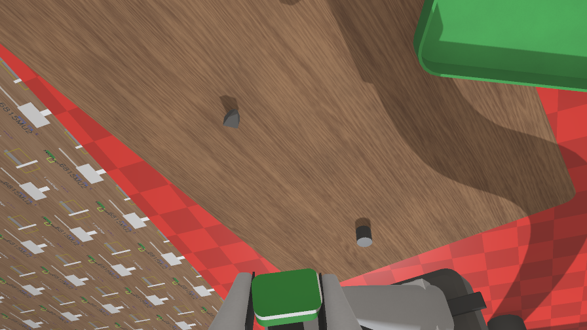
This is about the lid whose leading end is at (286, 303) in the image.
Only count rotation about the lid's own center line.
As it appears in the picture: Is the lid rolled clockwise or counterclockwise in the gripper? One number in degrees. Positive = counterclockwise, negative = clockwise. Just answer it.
+8
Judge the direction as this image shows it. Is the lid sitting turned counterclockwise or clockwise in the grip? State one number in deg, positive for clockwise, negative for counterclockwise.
-8
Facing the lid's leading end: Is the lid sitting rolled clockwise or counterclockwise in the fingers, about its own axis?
Clockwise
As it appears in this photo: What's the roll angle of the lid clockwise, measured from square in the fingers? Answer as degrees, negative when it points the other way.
-8
